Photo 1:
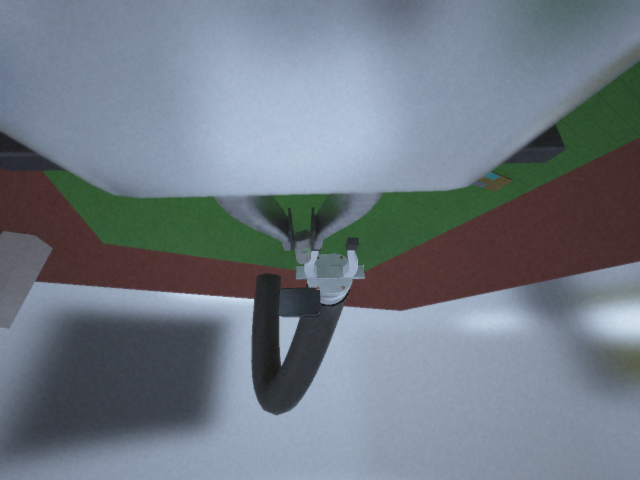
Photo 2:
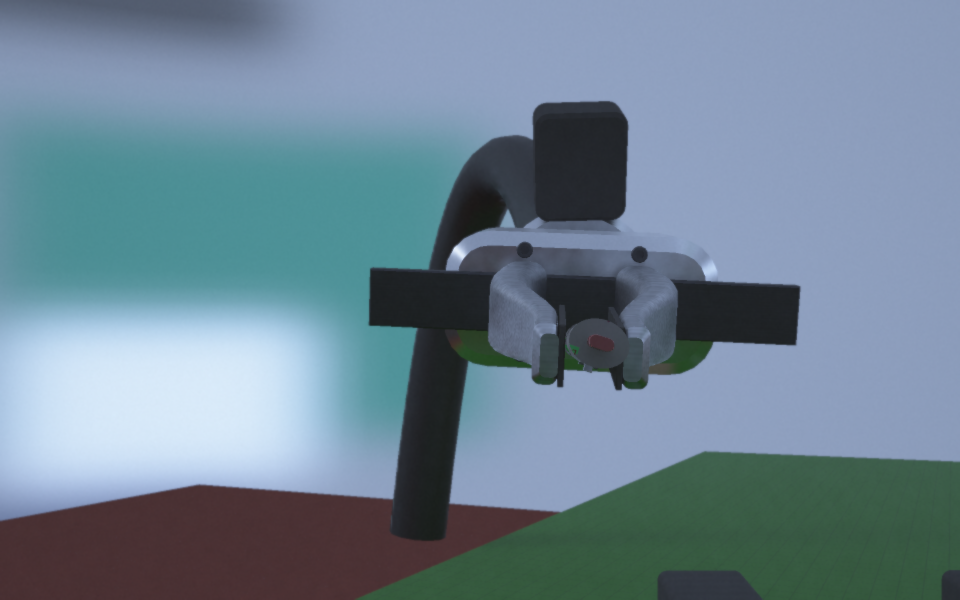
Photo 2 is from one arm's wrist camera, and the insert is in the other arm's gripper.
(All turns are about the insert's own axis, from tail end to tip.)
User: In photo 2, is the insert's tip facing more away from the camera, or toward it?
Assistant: toward
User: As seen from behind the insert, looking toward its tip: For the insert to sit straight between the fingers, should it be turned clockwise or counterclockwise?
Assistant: clockwise
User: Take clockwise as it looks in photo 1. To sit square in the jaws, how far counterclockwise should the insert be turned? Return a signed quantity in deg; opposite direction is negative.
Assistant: -15.6
